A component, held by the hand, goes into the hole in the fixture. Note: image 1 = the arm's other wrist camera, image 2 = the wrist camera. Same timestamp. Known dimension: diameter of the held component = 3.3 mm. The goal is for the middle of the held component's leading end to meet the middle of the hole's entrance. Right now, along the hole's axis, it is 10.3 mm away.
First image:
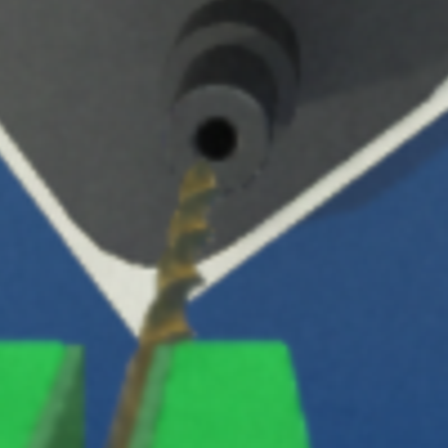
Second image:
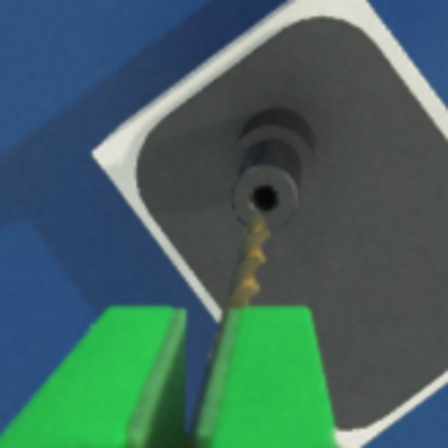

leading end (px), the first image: (204, 180)
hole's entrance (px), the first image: (216, 141)
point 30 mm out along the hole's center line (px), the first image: (182, 278)
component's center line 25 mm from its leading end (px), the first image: (172, 313)
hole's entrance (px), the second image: (264, 199)
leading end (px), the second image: (259, 224)
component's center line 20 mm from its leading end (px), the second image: (244, 288)
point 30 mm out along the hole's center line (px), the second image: (243, 287)
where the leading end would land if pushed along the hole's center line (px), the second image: (265, 199)
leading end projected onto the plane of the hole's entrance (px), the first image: (214, 141)

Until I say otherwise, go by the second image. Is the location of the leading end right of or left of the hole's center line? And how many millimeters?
right, 0.1 mm
